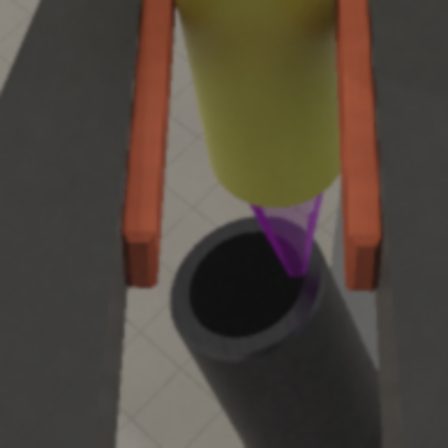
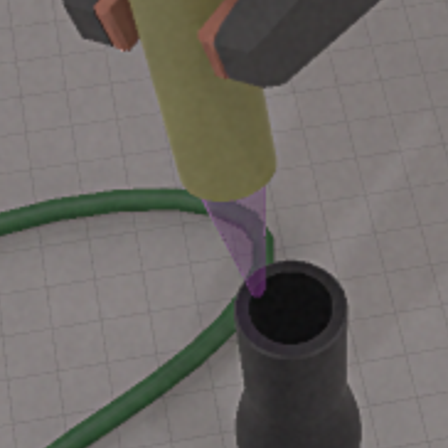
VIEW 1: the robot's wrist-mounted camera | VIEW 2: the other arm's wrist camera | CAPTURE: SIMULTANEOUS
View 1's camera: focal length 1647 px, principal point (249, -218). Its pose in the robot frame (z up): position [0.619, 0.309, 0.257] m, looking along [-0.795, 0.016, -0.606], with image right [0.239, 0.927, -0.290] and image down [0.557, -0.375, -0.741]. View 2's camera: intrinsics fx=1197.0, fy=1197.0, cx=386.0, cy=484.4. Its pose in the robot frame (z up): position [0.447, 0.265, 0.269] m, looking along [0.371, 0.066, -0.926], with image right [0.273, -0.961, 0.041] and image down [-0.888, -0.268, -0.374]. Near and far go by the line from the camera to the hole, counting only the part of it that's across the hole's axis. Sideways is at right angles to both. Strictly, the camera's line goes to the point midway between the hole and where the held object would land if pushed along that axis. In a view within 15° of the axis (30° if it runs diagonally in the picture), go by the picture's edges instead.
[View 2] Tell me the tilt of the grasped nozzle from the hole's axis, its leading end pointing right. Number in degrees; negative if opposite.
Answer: 5

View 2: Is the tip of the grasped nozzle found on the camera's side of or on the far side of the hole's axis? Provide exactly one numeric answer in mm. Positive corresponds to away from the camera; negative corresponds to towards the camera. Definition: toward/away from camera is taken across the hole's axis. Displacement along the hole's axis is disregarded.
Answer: 2.7

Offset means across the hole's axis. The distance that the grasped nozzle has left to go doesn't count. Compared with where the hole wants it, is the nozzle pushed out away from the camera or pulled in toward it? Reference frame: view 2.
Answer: Pushed out

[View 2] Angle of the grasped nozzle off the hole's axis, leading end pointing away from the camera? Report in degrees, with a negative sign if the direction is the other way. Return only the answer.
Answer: -12
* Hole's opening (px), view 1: (245, 283)
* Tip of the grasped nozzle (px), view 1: (296, 268)
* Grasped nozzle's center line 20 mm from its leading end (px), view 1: (279, 153)
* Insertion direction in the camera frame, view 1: [0.29, 0.74, 0.61]
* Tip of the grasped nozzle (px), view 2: (257, 291)
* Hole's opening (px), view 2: (290, 307)
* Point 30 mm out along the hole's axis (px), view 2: (281, 167)
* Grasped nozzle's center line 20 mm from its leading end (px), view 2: (230, 175)
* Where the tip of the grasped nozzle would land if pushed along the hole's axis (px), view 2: (257, 292)
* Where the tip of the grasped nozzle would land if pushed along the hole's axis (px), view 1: (297, 270)
